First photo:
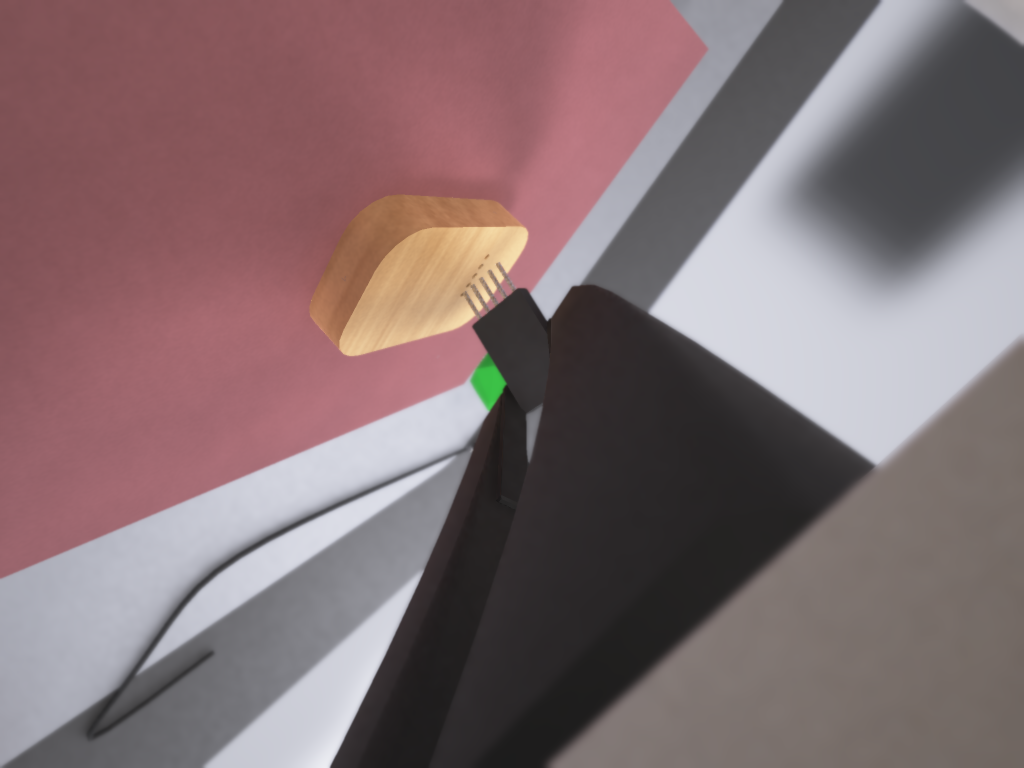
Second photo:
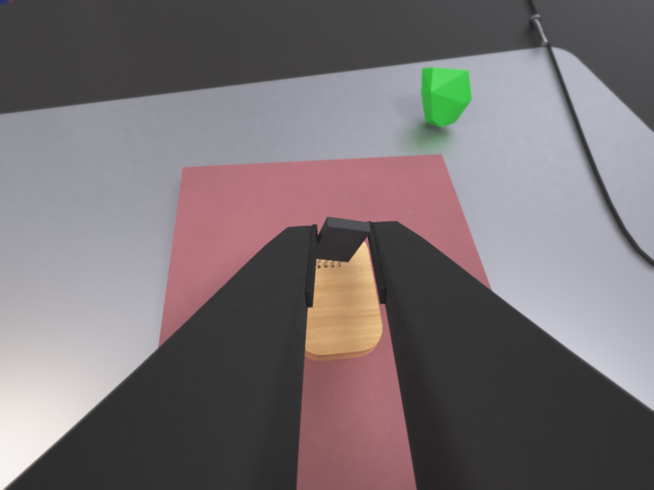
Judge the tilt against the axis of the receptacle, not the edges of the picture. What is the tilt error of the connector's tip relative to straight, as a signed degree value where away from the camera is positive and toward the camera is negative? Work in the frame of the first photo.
-3°
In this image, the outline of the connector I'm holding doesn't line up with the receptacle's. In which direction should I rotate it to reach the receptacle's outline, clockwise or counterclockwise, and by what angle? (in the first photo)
Counterclockwise, 5°.
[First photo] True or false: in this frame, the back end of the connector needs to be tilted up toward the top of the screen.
True
